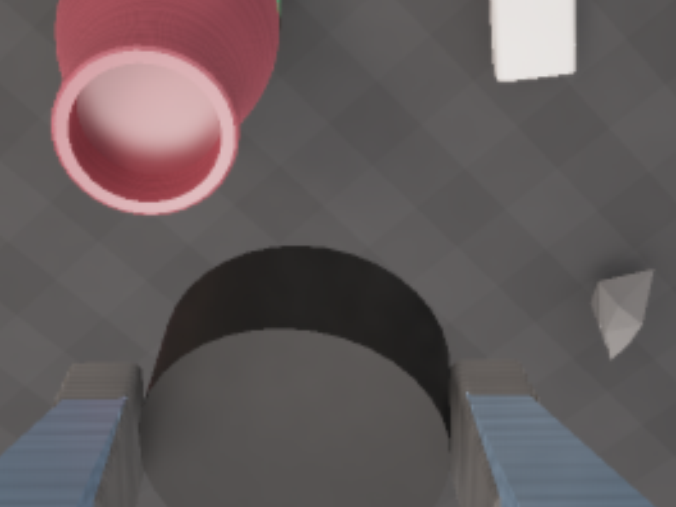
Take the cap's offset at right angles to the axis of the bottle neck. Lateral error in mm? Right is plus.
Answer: 27.4 mm
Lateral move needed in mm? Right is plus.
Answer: -27.4 mm
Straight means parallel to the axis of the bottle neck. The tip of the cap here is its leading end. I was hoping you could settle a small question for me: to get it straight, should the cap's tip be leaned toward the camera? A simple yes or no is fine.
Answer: No
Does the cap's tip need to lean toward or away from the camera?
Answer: It needs to lean away from the camera.
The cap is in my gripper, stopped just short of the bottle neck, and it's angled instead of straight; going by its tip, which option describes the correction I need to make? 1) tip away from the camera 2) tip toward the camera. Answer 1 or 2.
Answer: 1
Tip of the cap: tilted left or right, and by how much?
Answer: Right by 5°
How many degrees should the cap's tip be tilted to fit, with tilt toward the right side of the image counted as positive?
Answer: -5°
